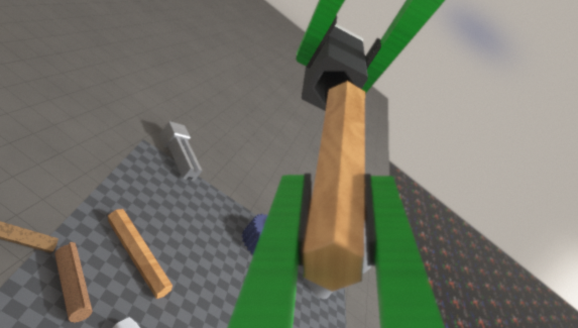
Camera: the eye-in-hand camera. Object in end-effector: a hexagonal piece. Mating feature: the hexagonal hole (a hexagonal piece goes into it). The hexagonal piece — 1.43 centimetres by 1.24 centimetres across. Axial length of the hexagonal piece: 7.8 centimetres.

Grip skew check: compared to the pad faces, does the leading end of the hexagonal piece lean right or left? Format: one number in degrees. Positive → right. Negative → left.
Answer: +3
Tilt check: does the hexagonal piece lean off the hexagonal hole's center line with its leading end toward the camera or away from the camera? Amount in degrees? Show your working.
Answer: Leading end at [346, 99]
50 mm back along its center line: [339, 186]
If it were straight, that would be at [349, 188]
The difference has a component of 1.9 px toward the camera
At about 3.17 px/mm, that's 1.9 / 3.17 = 0.6 mm
Its back end leans asin(0.6 / 50) = 1° that way, so its leading end points away from the camera
Answer: Away, 1°
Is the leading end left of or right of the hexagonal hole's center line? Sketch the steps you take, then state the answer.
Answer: Leading end at [346, 99], hexagonal hole at [334, 87]
Gap along the axis ≈ 22.5 mm
Pushed straight in, it lands at [345, 73]
Its miss has a component of 11.4 px right
Scale that way ≈ 2.57 px/mm
Offset = 11.4 / 2.57 = 4.4 mm
Answer: Right
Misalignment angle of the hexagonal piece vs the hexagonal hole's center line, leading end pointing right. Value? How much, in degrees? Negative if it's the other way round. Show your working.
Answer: Leading end at [346, 99]
50 mm back along its center line: [339, 186]
If it were straight, that would be at [349, 188]
The difference has a component of 9.9 px left
At about 3.88 px/mm, that's 9.9 / 3.88 = 2.6 mm
Its back end leans asin(2.6 / 50) = 3° that way, so its leading end points right
Answer: +3
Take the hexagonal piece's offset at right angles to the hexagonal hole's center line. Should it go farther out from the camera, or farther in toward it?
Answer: Farther out from the camera, 6.4 mm.
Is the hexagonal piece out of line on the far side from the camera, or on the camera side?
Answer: On the camera side, 6.4 mm.
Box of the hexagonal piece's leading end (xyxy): [328, 81, 364, 116]
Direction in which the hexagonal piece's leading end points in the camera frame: [0.05, -0.43, 0.90]
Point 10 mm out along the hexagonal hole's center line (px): [334, 99]
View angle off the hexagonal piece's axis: 27°
